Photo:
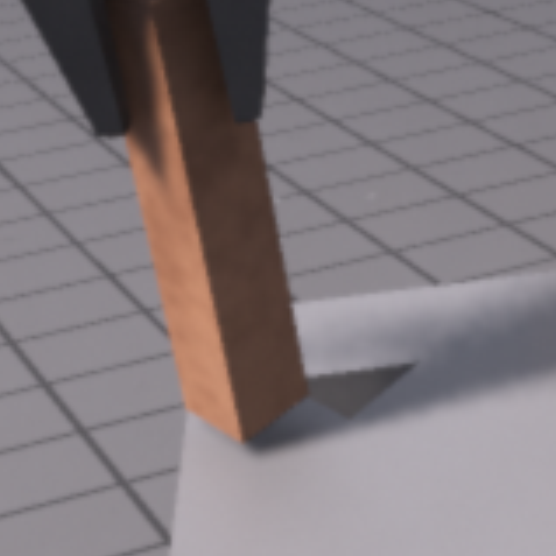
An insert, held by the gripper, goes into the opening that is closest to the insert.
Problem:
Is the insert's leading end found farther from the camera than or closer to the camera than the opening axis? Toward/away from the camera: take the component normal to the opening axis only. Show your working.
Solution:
Tip at (246, 417), opening at (348, 386)
Gap along the axis ≈ 1.9 mm
Pushed straight in, it lands at (249, 430)
Its miss has a component of 28.3 px closer to the camera
Scale that way ≈ 2.79 px/mm
Offset = 28.3 / 2.79 = 10.1 mm
Answer: closer
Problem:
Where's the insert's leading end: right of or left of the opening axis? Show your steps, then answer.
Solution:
Tip at (246, 417), opening at (348, 386)
Gap along the axis ≈ 1.9 mm
Pushed straight in, it lands at (249, 430)
Its miss has a component of 105.5 px left
Scale that way ≈ 7.47 px/mm
Offset = 105.5 / 7.47 = 14.1 mm
Answer: left
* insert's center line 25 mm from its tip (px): (207, 231)
